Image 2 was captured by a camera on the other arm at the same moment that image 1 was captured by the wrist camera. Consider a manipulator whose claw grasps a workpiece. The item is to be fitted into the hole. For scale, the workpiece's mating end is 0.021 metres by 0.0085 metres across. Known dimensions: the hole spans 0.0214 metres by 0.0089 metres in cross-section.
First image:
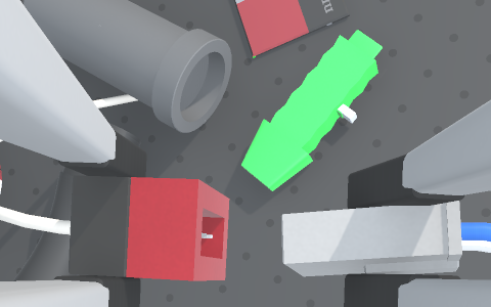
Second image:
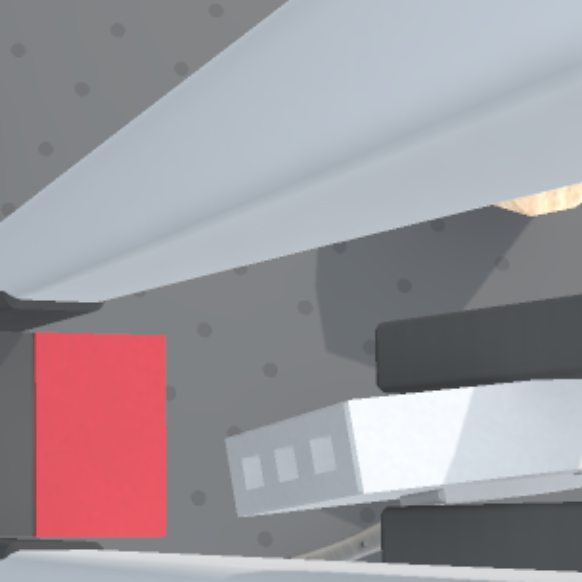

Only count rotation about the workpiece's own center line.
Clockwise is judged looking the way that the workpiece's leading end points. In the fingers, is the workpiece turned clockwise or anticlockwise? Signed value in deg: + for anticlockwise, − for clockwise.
-5

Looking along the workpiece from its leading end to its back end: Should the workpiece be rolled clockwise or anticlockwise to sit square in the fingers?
Clockwise

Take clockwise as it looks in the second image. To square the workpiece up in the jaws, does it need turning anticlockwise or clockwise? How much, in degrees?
Clockwise, 5°

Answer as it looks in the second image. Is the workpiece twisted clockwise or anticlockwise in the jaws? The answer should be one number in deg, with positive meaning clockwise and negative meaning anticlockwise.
-5
